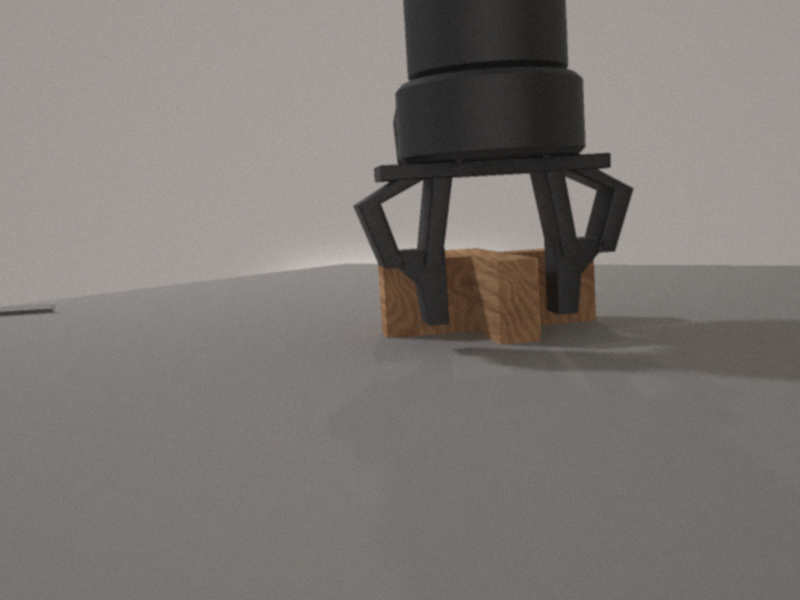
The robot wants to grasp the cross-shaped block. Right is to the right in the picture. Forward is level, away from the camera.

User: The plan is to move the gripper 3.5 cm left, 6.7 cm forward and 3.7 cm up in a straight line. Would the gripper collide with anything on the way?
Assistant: Yes
